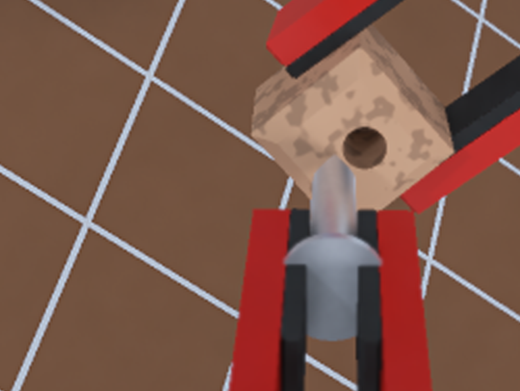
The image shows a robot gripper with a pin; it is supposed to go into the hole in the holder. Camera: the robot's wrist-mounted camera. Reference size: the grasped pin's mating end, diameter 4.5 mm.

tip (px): [334, 157]
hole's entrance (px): [364, 148]
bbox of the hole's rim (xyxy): [342, 127, 387, 169]
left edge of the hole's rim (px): [342, 149]
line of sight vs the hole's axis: 23°
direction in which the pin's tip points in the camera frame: [-0.01, -0.20, 0.98]

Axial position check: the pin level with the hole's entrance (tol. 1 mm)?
yes
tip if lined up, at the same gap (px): [364, 148]
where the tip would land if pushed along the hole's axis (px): [334, 156]

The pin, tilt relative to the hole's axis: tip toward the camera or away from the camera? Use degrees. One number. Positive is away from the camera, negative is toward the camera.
1

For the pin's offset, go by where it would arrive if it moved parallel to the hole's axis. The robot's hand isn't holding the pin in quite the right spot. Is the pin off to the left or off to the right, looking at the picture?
It's off to the left.

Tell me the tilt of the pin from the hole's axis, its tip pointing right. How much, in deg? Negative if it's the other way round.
1

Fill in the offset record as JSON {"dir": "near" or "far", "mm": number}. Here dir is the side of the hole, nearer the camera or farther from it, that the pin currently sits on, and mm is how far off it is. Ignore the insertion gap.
{"dir": "far", "mm": 0.8}

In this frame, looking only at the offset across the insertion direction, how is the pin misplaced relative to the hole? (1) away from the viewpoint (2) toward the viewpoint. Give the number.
1
